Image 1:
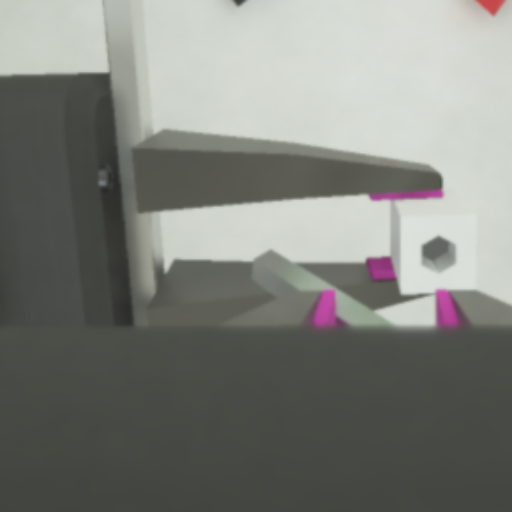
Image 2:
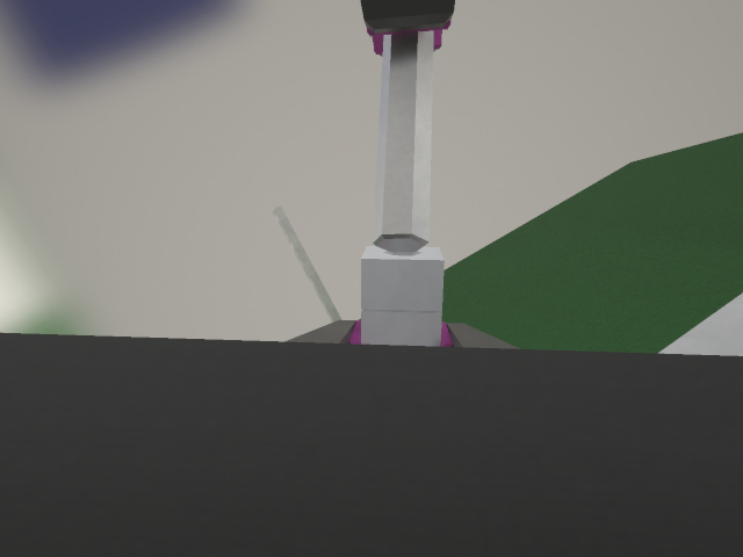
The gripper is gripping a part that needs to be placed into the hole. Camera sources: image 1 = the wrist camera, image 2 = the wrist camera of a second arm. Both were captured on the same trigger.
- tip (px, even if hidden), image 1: [268, 267]
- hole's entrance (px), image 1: [438, 254]
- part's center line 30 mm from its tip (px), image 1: [345, 320]
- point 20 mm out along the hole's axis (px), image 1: [455, 287]
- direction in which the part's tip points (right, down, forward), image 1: [-0.47, -0.20, 0.86]
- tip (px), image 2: [400, 245]
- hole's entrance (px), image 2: [402, 252]
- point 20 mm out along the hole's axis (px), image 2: [404, 151]
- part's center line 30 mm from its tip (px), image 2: [407, 54]
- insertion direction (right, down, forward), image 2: [-0.01, 0.97, 0.24]
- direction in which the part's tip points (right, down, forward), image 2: [-0.05, 0.97, -0.25]
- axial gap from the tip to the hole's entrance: 6.9 mm
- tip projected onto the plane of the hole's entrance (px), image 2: [399, 296]
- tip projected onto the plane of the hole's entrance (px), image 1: [271, 257]

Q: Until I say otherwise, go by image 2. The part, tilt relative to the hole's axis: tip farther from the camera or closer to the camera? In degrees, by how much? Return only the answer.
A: closer, 28°

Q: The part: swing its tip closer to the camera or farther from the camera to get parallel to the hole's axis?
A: farther

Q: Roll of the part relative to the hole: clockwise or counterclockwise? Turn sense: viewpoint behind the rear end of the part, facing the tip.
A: clockwise

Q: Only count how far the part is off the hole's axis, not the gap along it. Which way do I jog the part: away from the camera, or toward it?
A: away

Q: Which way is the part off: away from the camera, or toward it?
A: toward

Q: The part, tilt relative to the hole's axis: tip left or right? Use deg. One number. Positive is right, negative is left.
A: -1
